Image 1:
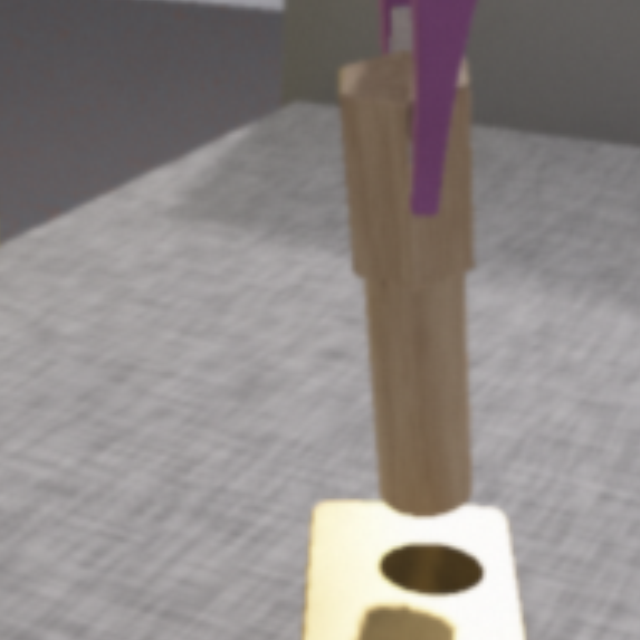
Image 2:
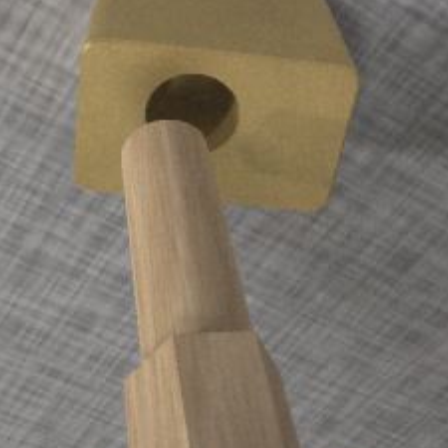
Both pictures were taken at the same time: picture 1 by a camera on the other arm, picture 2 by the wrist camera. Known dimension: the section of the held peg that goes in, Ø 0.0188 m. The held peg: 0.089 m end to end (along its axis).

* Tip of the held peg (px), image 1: (425, 490)
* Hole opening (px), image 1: (431, 568)
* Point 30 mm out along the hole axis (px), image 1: (439, 435)
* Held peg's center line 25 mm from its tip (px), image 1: (420, 387)
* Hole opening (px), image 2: (192, 115)
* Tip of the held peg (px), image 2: (164, 154)
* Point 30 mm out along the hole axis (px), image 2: (194, 194)
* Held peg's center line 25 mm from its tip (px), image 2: (179, 240)
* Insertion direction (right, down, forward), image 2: [-0.03, -0.49, 0.87]
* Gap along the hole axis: 14.5 mm
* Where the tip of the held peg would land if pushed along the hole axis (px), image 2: (166, 119)
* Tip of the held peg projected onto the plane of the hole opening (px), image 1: (422, 552)

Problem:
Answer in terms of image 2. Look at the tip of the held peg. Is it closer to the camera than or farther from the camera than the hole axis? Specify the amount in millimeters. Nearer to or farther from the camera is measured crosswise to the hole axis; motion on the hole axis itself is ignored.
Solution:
1.1 mm farther

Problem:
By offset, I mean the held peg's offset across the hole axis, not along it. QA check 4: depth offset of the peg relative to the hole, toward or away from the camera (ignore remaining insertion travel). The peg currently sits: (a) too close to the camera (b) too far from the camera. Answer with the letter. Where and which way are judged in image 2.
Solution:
b

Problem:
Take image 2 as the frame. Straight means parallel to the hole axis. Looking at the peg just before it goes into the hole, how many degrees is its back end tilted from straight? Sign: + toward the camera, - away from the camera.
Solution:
-7°

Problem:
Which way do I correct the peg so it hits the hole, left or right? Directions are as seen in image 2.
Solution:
right

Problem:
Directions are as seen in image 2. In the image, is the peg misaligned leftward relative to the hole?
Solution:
Yes

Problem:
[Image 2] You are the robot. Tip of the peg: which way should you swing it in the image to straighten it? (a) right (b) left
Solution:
a
